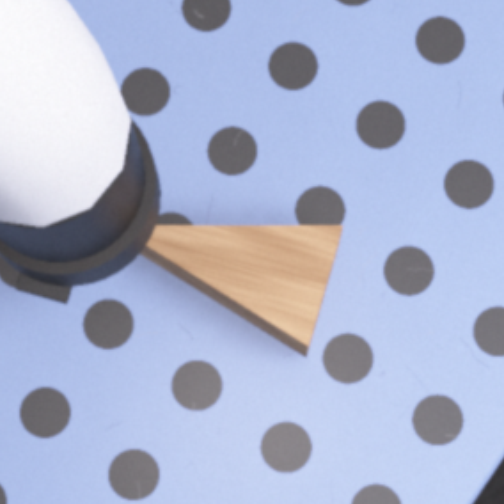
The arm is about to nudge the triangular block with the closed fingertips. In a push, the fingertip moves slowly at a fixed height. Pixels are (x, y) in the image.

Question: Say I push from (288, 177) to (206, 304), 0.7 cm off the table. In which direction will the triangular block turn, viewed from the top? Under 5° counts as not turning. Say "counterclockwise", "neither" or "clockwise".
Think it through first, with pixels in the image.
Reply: In the image, it goes mostly down.
The center of mass is at (255, 274). Projected to the push's height, it's at (256, 279).
The push's line passes left of the center of mass.
Pushing down, left of the center of mass, turns it counterclockwise.
Answer: counterclockwise
